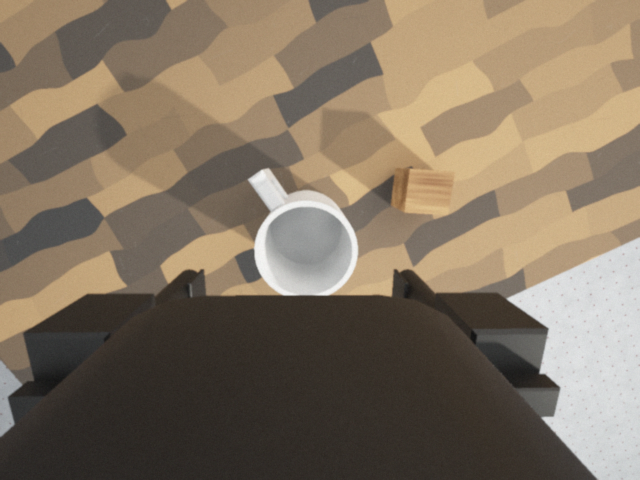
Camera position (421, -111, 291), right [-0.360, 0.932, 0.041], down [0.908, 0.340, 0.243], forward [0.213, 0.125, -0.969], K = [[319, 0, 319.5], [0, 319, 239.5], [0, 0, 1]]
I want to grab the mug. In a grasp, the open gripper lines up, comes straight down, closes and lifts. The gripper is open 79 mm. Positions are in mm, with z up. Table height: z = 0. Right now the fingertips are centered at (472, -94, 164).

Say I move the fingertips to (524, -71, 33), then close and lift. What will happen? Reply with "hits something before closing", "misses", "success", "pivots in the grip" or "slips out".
slips out

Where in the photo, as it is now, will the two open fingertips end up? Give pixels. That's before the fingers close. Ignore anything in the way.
(262, 291) and (353, 291)

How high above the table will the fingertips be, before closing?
33 mm

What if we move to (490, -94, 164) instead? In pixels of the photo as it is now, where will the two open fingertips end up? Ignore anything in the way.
(194, 326) and (375, 324)

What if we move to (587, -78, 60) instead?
(225, 368) and (321, 367)

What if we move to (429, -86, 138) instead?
(266, 195) and (430, 196)

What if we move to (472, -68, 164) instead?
(265, 310) and (445, 309)
